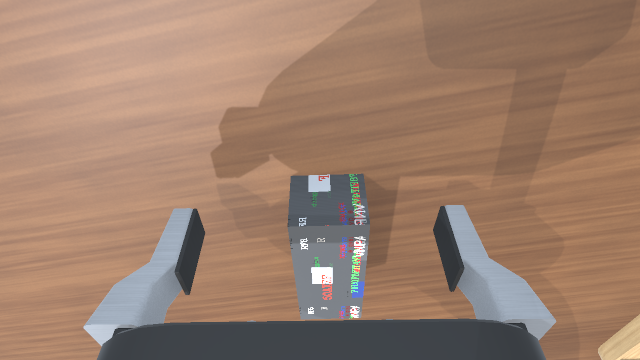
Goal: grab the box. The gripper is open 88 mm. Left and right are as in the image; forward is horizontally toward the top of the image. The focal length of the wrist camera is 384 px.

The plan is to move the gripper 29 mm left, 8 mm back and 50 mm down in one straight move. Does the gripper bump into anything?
Yes

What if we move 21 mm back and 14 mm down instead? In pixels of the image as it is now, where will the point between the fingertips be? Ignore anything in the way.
(318, 224)

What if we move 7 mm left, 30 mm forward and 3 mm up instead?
(297, 167)

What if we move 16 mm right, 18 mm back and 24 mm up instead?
(364, 302)

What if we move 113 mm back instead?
(319, 343)
